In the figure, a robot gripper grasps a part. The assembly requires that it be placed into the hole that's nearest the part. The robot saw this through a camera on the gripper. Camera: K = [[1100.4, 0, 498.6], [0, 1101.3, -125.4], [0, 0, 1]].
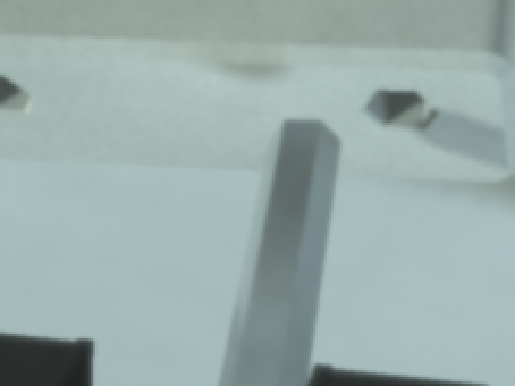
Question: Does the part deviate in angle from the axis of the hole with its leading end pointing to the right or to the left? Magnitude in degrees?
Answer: Left, 3°
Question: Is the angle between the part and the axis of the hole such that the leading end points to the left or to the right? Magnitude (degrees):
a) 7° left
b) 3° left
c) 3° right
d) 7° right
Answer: b
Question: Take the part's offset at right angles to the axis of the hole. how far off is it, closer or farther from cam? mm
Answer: closer, 2.4 mm
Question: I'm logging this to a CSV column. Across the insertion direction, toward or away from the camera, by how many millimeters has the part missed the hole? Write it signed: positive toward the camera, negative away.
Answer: 2.4
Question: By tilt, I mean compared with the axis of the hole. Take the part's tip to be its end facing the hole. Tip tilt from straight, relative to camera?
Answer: 7° away from the camera.
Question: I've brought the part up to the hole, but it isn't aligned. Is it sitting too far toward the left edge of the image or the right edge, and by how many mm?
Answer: The left edge, 9.6 mm
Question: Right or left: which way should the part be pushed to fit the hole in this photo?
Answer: It should be pushed to the right.
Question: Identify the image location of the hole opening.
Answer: [399, 110]
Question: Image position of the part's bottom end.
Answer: [305, 136]
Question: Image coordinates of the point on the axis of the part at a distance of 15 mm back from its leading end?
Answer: [284, 259]
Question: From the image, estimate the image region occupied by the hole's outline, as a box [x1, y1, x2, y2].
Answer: [365, 92, 433, 129]
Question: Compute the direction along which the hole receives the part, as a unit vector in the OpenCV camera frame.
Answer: [0.08, -0.70, 0.71]
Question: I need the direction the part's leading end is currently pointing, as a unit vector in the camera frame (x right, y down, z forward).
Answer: [0.00, -0.62, 0.79]
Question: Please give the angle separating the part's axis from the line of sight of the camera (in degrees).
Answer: 52°
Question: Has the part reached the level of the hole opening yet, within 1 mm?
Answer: No
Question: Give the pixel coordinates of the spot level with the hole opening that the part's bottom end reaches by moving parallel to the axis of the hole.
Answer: [318, 83]
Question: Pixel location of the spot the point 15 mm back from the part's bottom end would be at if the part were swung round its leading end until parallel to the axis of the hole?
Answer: [274, 268]
